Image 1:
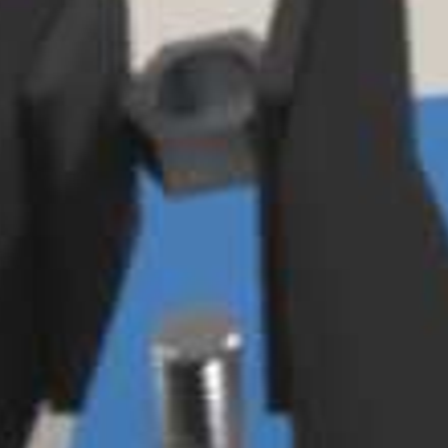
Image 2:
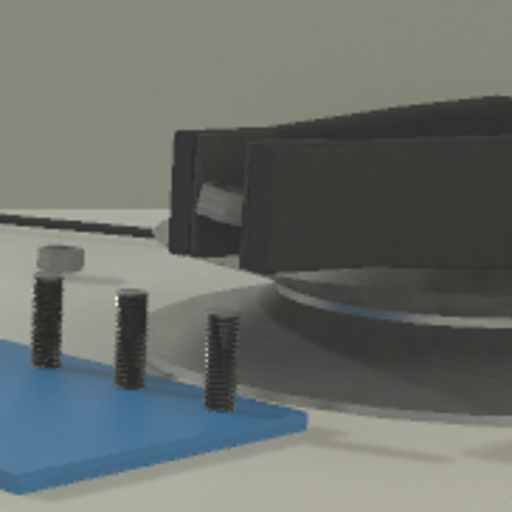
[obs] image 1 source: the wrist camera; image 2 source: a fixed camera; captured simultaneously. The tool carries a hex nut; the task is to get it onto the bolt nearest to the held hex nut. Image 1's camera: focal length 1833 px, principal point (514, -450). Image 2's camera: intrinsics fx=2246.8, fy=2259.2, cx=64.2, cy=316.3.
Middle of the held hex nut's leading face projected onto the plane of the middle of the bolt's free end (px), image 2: (221, 307)
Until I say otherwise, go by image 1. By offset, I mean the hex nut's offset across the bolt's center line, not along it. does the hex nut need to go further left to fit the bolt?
yes
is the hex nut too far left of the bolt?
no
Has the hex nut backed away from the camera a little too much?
No
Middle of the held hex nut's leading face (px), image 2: (225, 219)
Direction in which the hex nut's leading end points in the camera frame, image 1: [0.14, 0.91, 0.38]
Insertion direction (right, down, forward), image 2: [-0.03, 0.98, 0.19]
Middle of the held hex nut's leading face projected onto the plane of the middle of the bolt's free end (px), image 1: (227, 344)
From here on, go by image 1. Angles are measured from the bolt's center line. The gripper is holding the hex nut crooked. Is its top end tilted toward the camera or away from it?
toward
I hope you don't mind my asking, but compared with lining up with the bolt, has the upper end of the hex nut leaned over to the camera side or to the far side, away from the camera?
Camera side
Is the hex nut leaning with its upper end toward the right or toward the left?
Its upper end is leaning toward the left.
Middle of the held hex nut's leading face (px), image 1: (218, 144)
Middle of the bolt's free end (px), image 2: (223, 310)
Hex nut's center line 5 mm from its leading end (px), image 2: (233, 190)
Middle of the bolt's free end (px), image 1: (197, 329)
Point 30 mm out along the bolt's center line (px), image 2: (232, 131)
